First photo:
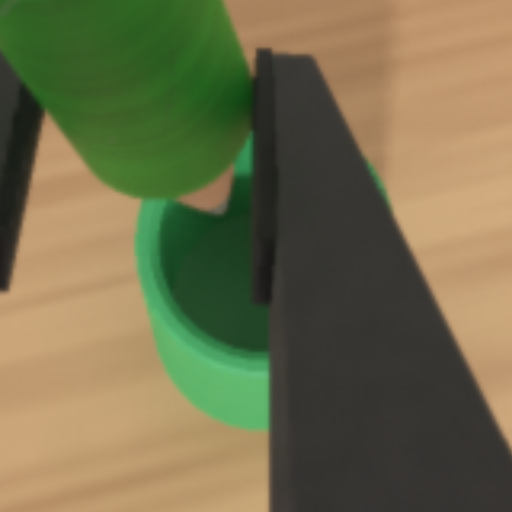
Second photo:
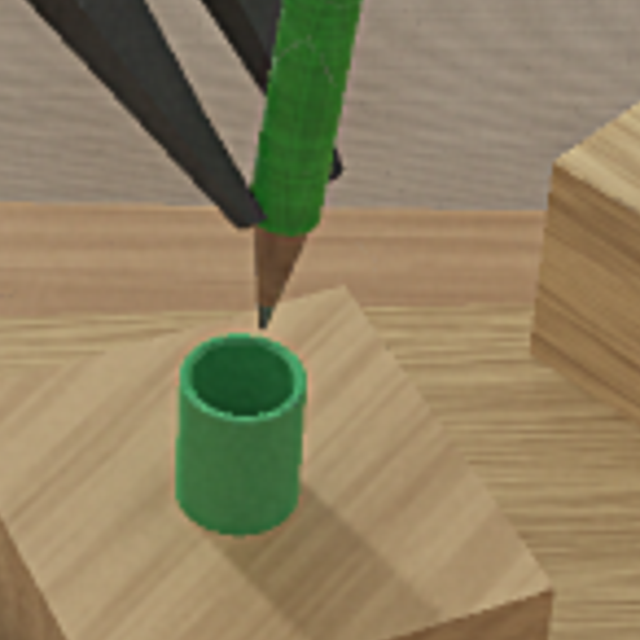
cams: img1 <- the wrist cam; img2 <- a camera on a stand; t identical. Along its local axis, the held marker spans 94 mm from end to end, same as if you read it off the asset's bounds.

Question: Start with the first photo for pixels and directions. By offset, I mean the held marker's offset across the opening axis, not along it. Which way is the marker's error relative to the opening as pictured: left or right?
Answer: Left
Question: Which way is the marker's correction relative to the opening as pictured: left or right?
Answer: Right
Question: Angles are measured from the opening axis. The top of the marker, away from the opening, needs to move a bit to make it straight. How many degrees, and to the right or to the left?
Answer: 7.6° to the right
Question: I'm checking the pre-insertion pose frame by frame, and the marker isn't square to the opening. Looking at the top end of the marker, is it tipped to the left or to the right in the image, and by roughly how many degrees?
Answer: To the left, about 7.6°
